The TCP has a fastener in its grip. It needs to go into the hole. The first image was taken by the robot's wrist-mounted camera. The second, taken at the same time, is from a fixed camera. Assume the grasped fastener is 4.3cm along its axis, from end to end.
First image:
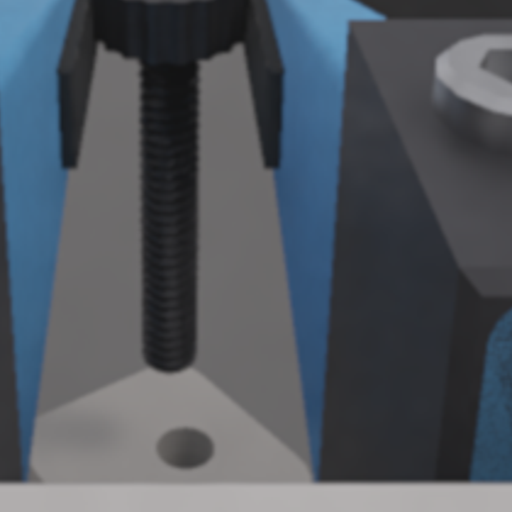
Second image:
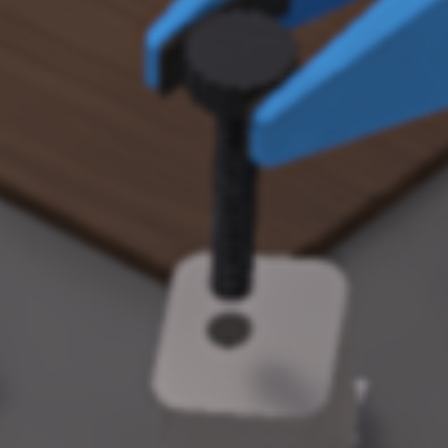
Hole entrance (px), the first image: (185, 447)
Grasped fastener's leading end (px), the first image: (169, 354)
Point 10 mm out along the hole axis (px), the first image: (186, 362)
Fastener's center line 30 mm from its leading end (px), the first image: (169, 100)
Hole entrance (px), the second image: (229, 329)
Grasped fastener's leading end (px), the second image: (231, 288)
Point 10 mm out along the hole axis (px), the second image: (223, 284)
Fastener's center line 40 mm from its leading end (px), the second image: (240, 66)
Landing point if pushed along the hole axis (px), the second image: (237, 337)
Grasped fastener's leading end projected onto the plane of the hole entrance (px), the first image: (169, 446)

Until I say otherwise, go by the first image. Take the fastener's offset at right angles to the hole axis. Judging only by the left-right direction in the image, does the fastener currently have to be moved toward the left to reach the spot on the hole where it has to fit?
No

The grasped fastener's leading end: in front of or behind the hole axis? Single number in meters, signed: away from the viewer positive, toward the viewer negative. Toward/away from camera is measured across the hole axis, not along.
0.000

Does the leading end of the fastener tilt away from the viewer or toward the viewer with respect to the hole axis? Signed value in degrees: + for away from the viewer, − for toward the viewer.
+9

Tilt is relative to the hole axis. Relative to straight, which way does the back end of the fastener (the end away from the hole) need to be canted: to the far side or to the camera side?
Far side
